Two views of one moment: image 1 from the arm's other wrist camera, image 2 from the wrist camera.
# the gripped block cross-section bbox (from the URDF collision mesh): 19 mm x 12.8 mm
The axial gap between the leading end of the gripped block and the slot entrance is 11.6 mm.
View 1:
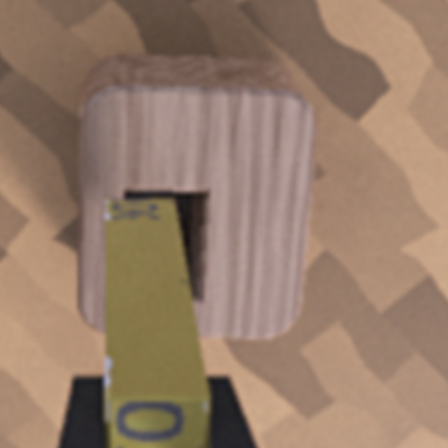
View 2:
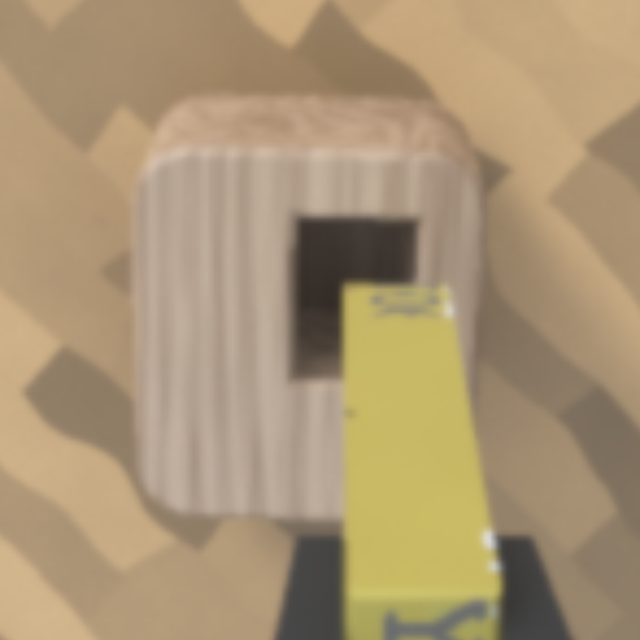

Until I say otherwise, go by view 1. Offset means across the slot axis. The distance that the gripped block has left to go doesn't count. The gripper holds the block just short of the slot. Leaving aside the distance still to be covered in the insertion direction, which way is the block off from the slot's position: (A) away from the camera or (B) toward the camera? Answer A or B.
B
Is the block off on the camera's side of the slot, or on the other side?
the camera's side
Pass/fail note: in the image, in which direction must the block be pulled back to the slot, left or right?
Right
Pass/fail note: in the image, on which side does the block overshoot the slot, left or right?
Left
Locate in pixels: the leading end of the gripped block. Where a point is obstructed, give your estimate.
(138, 246)
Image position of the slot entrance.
(162, 246)
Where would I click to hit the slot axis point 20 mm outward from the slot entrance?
(166, 279)
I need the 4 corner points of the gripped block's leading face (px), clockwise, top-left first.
(107, 200), (170, 200), (168, 291), (107, 291)
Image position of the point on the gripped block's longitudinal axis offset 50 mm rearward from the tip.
(147, 348)
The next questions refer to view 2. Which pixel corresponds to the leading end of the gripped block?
(395, 358)
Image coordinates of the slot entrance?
(355, 303)
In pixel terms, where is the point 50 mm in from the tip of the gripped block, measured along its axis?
(407, 514)
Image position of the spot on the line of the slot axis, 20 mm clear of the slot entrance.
(356, 351)
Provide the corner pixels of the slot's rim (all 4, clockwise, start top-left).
(295, 218), (419, 221), (412, 385), (292, 382)
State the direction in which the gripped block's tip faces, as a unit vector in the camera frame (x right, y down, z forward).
[0.00, -0.40, 0.91]
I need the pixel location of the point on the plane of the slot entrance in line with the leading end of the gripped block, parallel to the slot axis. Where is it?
(392, 329)
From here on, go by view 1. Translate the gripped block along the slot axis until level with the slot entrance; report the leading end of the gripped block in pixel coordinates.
(137, 228)
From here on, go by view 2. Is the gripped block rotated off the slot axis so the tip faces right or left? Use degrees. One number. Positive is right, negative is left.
0
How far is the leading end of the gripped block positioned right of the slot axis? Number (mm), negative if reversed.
4.7
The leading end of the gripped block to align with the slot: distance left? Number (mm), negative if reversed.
4.7
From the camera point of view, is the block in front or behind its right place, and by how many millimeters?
Behind, 3.9 mm
